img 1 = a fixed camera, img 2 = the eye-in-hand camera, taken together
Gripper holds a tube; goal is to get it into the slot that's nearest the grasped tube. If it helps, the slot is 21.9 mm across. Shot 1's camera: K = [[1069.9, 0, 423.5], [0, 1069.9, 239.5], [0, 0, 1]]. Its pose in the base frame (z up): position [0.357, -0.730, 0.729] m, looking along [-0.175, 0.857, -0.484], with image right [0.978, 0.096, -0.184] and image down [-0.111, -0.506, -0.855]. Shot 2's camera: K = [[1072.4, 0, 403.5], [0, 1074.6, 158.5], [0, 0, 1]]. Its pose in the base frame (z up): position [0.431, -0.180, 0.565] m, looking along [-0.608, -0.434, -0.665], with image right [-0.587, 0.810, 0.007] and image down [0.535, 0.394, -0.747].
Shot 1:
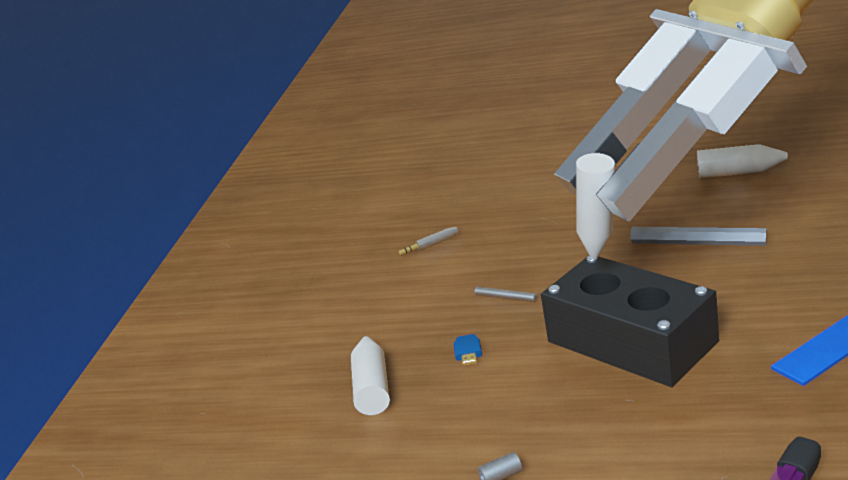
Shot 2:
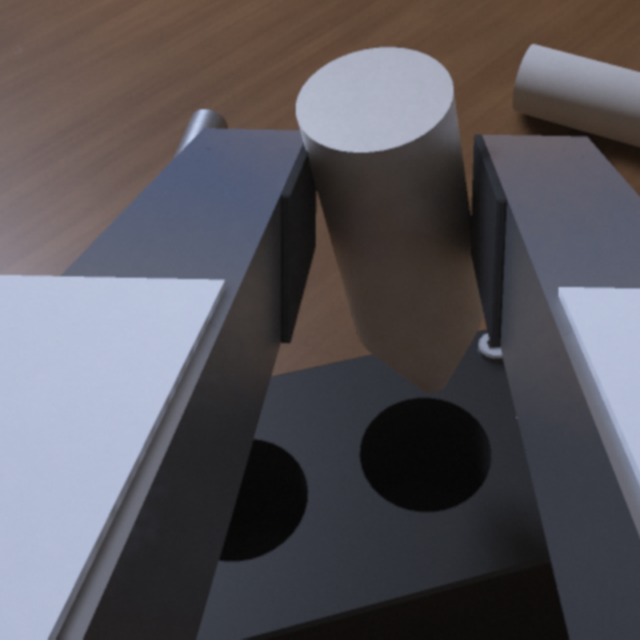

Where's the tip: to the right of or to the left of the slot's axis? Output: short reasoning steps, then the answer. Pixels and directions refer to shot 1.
Tip at (594, 255), slot at (600, 283)
Gap along the axis ≈ 18.2 mm
Pushed straight in, it lands at (597, 283)
Its miss has a component of 2.3 px to the left
Scale that way ≈ 1.87 px/mm
Offset = 2.3 / 1.87 = 1.2 mm
Answer: left
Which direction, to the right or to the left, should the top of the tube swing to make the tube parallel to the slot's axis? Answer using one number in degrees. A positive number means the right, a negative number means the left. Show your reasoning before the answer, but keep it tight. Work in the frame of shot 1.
Tip at (594, 255)
50 mm back along its center line: (595, 176)
If it were straight, that would be at (583, 172)
The difference has a component of 10.7 px to the right
At about 1.99 px/mm, that's 10.7 / 1.99 = 5.4 mm
Its top leans asin(5.4 / 50) = 6° that way, so its tip points to the left
Answer: -6
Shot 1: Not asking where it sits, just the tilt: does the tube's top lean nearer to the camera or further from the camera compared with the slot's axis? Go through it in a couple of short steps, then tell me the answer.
Tip at (594, 255)
50 mm back along its center line: (595, 176)
If it were straight, that would be at (583, 172)
The difference has a component of 4.5 px nearer to the camera
At about 0.89 px/mm, that's 4.5 / 0.89 = 5.1 mm
Its top leans asin(5.1 / 50) = 6° that way, so its tip points further from the camera
Answer: nearer
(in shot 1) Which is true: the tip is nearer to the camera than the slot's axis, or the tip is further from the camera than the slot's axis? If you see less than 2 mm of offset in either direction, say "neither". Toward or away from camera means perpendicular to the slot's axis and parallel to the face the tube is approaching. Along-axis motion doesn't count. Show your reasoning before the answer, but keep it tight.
Shot 1: tip at (594, 255), slot at (600, 283)
Shot 2: tip at (432, 380), slot at (425, 452)
Let g be the gap along the axis, d the offset away from shot 1's camera, and s the offset to the right in shot 1
s ≈ -1.2 mm
In shot 1 it looks 15.3 mm out along the axis: 0.84 g + 0.54 d = 15.3
In shot 2 it looks 0.7 mm across the axis (right is positive): 0.85 d - 0.53 s = 0.7
Solving: g = 18.2 mm, d = 0.1 mm
Answer: neither
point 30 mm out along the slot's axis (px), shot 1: (594, 236)
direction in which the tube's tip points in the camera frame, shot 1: [0.08, 0.81, 0.58]
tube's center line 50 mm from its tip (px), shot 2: (384, 145)
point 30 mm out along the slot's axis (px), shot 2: (429, 336)
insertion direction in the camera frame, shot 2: [-0.01, 0.75, 0.66]
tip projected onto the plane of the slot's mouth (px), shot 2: (429, 447)
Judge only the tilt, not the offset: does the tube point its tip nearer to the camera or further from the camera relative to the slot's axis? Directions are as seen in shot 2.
further
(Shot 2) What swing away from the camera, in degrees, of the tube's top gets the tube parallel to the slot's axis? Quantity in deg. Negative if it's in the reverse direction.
2
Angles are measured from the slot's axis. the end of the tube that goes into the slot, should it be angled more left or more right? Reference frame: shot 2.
left
